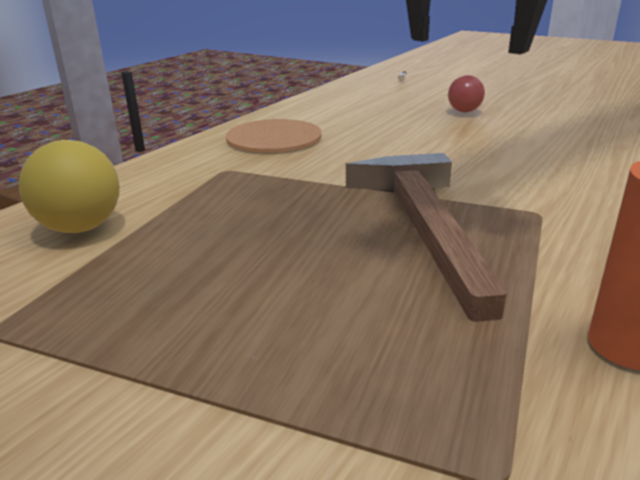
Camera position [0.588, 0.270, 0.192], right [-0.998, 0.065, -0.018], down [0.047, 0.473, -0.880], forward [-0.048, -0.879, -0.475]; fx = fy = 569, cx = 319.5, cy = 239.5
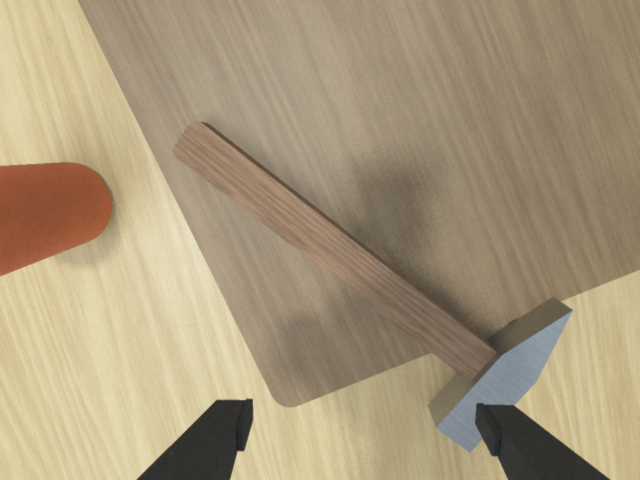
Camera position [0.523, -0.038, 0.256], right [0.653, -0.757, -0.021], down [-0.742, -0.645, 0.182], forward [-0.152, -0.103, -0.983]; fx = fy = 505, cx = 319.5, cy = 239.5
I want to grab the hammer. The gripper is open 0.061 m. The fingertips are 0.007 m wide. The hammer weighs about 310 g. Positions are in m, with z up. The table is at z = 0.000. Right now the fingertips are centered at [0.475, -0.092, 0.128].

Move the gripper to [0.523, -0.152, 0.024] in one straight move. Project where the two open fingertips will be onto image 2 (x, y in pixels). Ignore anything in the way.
[447, 304] and [576, 306]

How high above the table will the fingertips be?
0.024 m

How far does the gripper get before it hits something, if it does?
All the way
